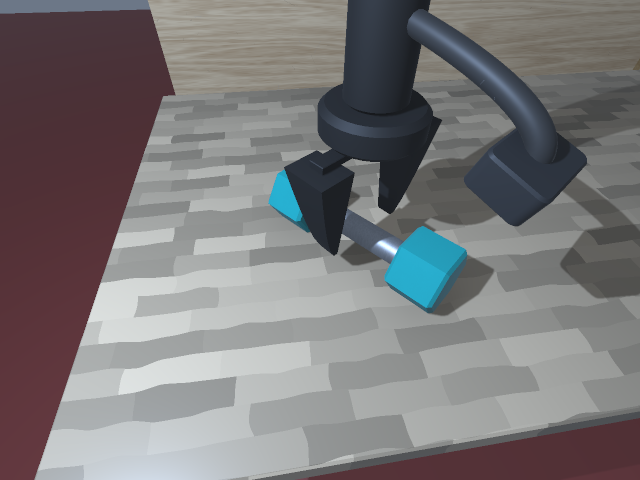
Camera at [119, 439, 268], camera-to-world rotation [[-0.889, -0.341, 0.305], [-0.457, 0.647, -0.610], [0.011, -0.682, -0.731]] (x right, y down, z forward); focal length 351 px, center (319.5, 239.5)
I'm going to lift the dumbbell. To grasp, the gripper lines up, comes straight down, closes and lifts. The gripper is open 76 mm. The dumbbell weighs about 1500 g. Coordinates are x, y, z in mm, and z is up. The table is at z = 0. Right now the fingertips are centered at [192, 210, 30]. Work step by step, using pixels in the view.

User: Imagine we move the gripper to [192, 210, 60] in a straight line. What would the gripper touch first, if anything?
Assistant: Path of the gripper's tip: [358, 229] to [361, 204]
Height above the table: 30 mm to 60 mm
Nothing is in the way.
Answer: Nothing
